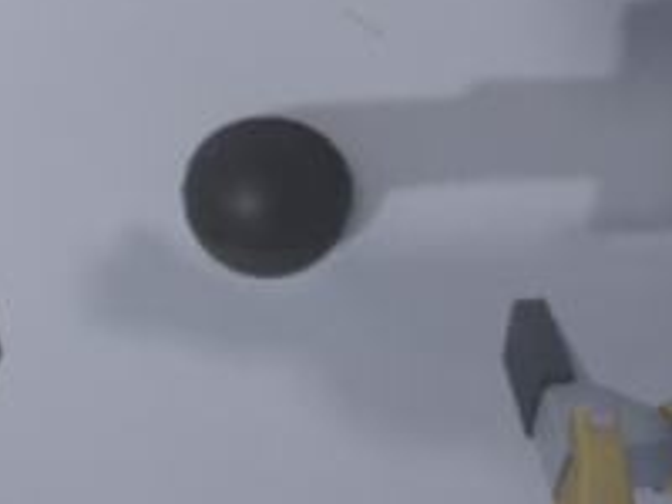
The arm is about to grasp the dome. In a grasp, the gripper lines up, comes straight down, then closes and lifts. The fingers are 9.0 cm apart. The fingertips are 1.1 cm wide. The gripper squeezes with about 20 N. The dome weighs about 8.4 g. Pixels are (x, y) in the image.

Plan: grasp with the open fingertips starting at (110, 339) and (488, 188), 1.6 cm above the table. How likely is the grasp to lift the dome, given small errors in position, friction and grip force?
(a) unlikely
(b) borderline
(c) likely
a
